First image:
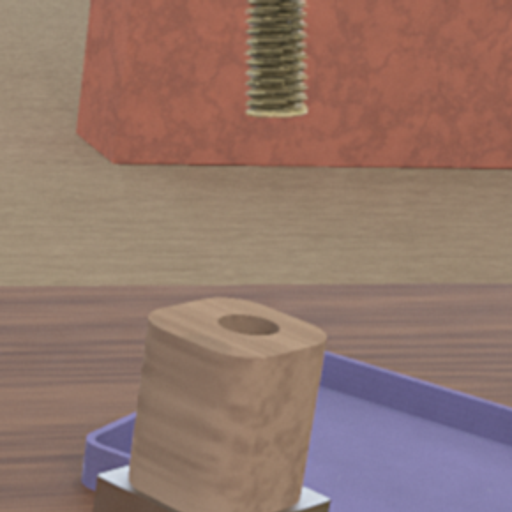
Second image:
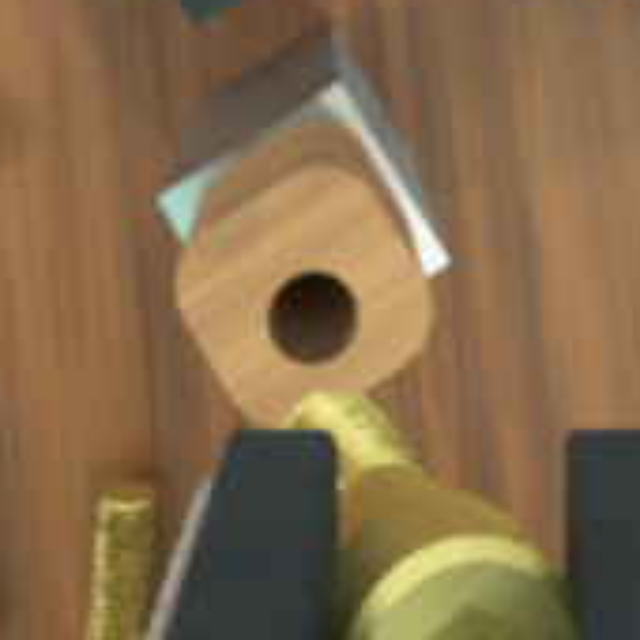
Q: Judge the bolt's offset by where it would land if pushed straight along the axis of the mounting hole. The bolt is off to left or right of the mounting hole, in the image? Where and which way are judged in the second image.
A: Right
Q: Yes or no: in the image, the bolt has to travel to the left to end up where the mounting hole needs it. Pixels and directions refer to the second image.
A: Yes
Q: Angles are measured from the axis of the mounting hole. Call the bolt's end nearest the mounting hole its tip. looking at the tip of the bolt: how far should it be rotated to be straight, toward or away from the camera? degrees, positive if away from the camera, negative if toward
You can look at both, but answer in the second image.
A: -6°
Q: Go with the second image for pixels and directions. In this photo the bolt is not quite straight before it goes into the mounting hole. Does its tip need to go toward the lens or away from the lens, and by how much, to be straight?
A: Toward the lens, 6°
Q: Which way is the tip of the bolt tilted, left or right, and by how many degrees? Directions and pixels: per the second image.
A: Left, 9 degrees
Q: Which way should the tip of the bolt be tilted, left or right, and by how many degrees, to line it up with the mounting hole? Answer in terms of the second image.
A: Right, 9 degrees
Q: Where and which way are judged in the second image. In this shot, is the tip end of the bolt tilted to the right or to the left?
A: It's tilted to the left.
